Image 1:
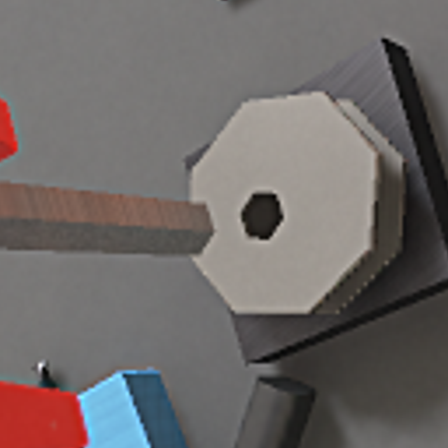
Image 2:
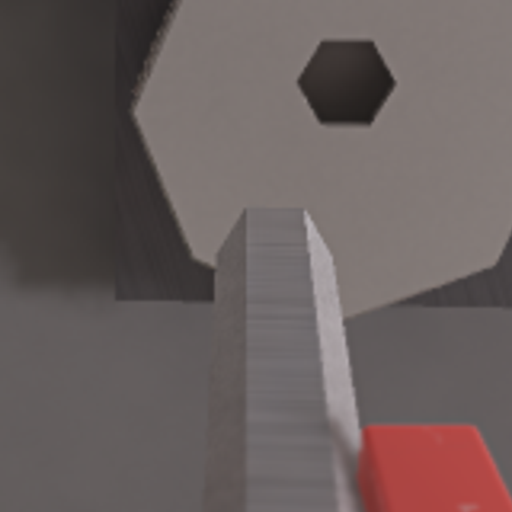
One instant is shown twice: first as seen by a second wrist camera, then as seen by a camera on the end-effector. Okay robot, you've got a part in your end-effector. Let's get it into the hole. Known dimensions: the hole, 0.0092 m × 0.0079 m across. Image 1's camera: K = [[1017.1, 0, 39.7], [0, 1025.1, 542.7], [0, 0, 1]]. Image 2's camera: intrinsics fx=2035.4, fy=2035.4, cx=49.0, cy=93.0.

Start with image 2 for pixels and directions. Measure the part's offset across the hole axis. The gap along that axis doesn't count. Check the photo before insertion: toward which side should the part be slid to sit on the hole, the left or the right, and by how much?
The right, 8 mm
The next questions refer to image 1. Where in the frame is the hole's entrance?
[261, 215]
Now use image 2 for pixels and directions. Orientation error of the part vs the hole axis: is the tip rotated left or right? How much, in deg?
Right, 1 degree
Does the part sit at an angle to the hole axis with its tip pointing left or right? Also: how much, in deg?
Right, 1 degree
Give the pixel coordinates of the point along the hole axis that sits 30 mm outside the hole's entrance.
[373, 153]
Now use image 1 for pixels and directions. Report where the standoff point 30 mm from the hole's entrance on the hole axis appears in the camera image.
[166, 203]
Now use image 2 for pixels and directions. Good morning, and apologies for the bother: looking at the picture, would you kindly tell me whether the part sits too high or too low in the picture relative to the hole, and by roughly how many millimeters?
Too low, by 7 mm
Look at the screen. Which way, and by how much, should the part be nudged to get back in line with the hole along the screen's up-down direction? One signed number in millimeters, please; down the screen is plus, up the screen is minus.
-7 mm
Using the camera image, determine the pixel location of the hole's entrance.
[346, 83]
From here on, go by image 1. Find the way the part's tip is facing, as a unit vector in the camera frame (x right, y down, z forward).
[0.66, -0.19, 0.73]
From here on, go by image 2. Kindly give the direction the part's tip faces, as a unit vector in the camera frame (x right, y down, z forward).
[0.09, -0.19, 0.98]
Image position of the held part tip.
[273, 254]
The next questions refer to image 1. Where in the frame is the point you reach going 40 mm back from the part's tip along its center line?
[12, 216]
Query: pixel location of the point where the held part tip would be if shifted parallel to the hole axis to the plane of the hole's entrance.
[305, 240]
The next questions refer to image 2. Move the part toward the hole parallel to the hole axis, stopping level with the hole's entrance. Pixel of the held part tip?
[260, 152]
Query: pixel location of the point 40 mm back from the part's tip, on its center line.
[284, 446]
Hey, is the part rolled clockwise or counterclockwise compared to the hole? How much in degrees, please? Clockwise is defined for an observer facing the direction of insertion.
0 degrees
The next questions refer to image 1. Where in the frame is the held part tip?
[192, 229]
